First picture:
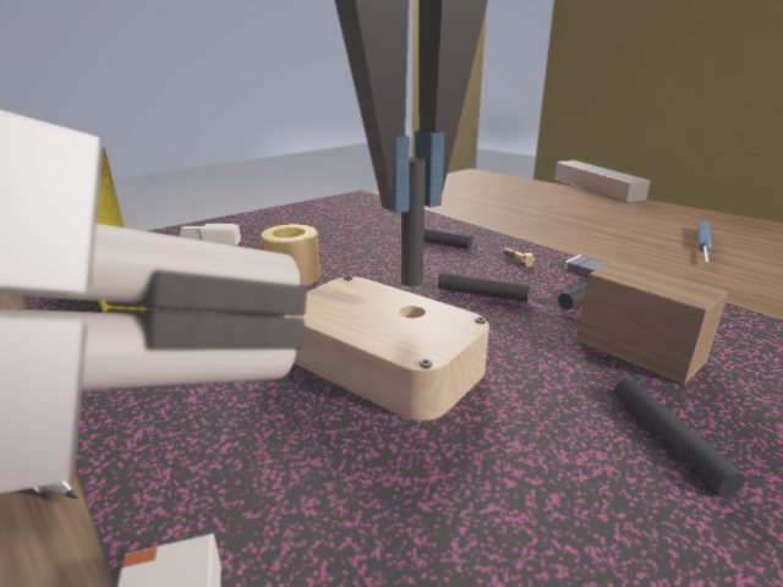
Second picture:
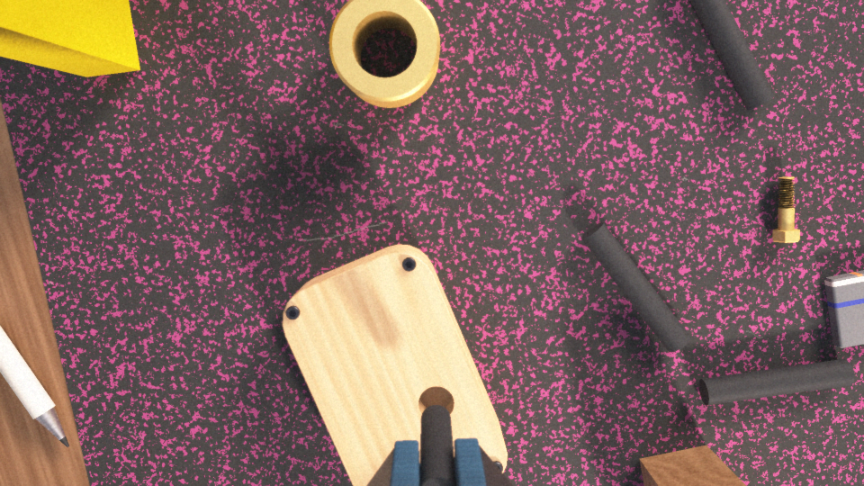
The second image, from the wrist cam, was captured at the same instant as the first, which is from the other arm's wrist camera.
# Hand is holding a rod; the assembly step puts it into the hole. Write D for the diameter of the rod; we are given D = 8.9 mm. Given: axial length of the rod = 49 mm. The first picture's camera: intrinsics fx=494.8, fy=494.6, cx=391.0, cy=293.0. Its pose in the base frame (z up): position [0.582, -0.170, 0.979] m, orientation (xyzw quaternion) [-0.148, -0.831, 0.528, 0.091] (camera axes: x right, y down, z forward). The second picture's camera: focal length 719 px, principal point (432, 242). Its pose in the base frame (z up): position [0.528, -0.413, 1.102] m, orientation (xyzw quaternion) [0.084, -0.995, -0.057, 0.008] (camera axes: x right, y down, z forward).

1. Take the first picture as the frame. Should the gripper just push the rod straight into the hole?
Yes. It's lined up and straight, so push it straight in.
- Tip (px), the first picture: (412, 282)
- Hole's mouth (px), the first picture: (412, 311)
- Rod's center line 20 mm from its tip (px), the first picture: (412, 234)
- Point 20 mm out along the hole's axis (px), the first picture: (412, 267)
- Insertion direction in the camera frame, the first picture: [0.01, 0.90, 0.43]
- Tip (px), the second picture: (435, 419)
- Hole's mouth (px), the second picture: (436, 403)
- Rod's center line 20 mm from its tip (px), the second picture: (436, 446)
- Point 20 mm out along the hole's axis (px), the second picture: (437, 427)
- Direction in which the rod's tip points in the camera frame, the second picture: [-0.01, -0.12, 0.99]
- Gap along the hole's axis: 0.0136 m
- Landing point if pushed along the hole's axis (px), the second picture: (435, 403)
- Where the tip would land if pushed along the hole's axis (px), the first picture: (411, 312)
